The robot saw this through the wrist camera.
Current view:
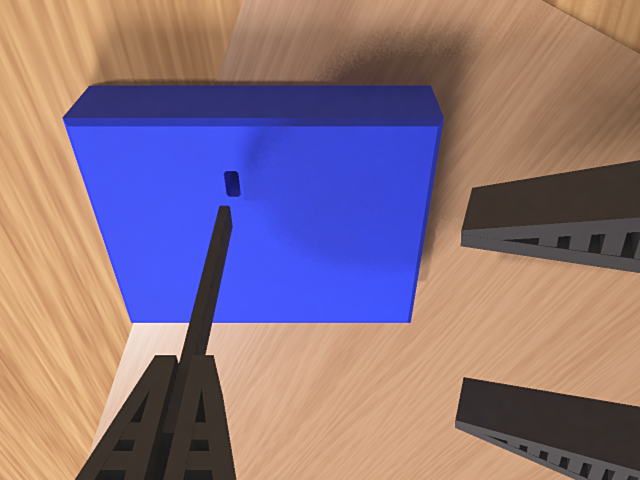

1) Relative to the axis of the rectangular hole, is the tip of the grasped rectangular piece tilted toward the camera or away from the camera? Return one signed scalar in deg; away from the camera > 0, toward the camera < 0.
0
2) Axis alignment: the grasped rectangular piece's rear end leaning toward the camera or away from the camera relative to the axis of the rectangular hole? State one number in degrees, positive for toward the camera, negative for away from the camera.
0
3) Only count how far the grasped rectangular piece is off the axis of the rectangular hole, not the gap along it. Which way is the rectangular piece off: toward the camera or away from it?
Away from the camera, 3 mm.
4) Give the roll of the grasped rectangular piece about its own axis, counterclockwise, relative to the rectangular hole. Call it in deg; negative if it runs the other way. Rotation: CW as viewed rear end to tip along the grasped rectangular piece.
0
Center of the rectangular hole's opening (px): [232, 184]
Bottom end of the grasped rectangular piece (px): [225, 216]
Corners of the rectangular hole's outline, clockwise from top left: [223, 171], [238, 171], [241, 196], [227, 196]
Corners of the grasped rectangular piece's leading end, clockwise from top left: [218, 205], [230, 205], [232, 228], [222, 228]
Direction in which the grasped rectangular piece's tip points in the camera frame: [0.00, -0.63, 0.78]
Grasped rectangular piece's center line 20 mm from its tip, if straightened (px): [214, 268]
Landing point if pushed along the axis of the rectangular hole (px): [231, 192]
